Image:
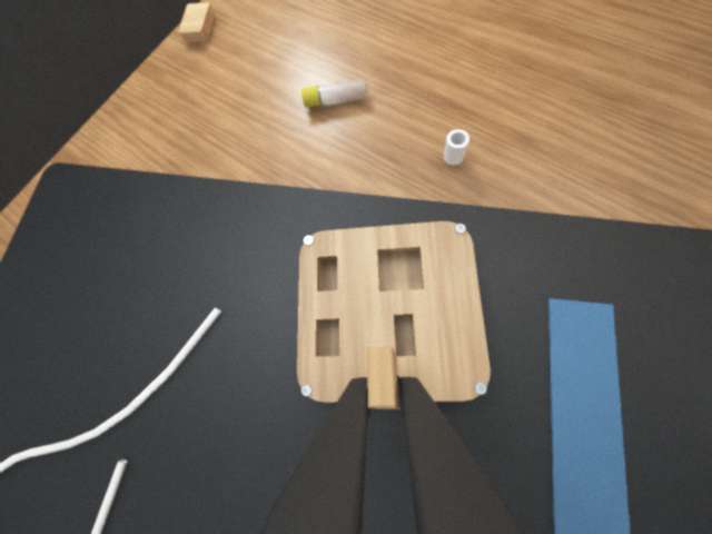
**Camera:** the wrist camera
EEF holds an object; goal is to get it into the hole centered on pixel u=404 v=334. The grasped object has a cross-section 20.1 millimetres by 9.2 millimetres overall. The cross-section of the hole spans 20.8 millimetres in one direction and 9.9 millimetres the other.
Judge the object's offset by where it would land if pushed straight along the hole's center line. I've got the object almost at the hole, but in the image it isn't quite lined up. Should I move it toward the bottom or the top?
top
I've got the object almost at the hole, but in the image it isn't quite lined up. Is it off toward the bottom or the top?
bottom
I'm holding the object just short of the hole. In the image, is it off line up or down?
down
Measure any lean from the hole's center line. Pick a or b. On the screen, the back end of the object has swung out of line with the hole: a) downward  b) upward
b
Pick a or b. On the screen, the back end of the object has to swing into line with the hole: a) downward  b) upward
a
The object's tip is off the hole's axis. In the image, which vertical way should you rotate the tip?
Up
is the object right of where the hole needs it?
no
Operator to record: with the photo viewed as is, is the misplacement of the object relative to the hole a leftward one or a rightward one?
Leftward
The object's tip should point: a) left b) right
a
